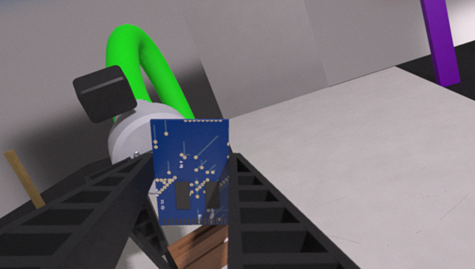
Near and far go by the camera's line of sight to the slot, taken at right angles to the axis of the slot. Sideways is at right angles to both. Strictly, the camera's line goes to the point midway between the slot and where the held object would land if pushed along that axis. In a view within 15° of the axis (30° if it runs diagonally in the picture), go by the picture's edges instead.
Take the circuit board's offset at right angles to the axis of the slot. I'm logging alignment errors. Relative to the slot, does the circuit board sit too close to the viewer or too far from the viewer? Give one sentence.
It sits too close to the viewer.
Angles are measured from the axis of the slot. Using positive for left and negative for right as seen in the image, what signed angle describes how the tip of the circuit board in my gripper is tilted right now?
18°
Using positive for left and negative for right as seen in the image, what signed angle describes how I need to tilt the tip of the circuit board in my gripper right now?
-18°
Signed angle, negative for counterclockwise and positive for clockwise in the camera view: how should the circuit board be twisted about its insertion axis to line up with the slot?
-29°
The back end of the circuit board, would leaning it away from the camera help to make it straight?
No
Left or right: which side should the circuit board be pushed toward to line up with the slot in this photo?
right
